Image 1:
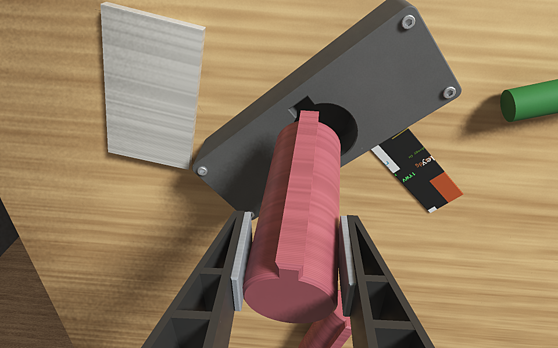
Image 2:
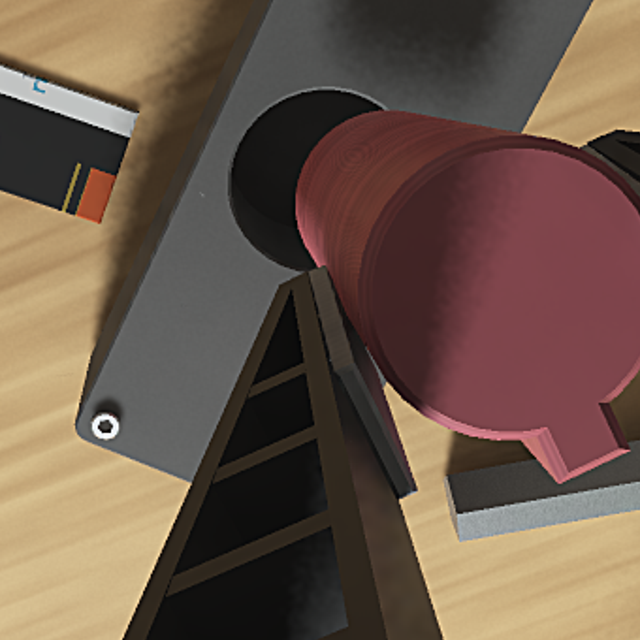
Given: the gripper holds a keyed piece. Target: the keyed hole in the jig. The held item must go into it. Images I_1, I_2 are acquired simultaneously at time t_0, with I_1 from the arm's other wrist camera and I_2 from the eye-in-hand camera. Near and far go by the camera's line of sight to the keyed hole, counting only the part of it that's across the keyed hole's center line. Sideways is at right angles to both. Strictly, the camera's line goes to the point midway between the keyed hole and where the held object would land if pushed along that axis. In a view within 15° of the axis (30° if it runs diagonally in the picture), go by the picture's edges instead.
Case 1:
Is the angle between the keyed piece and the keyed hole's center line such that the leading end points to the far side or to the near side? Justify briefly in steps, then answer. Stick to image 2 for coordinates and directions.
Leading end at (386, 202)
50 mm back along its center line: (451, 247)
If it were straight, that would be at (447, 313)
The difference has a component of 56.9 px to the near side
At about 7.59 px/mm, that's 56.9 / 7.59 = 7.5 mm
Its tail end leans asin(7.5 / 50) = 9° that way, so its leading end points to the far side
=> Far side
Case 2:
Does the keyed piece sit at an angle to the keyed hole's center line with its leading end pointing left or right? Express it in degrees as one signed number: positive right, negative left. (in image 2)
-4
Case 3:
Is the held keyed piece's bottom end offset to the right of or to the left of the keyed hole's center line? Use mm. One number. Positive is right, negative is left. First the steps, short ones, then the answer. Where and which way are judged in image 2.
Leading end at (386, 202), keyed hole at (324, 182)
Gap along the axis ≈ 16.9 mm
Pushed straight in, it lands at (372, 176)
Its miss has a component of 46.8 px right
Scale that way ≈ 5.64 px/mm
Offset = 46.8 / 5.64 = 8.3 mm
=> +8.3
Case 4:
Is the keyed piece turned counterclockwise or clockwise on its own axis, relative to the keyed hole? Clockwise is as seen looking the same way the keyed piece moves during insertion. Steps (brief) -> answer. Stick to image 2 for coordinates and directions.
Across its leading end, its midline runs from (310, 238) to (462, 165)
Matched to the keyed hole, that would run from (350, 277) to (422, 125)
So it's rolled about 39° clockwise
=> Clockwise
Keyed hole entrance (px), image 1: (323, 134)
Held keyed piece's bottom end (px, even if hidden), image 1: (308, 145)
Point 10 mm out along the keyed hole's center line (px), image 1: (324, 143)
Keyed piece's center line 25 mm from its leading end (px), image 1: (303, 182)
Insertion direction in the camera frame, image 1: [0.05, -0.56, 0.83]
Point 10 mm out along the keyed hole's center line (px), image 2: (329, 197)
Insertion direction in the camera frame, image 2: [-0.01, -0.29, 0.96]
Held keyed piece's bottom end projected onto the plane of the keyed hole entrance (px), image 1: (307, 129)
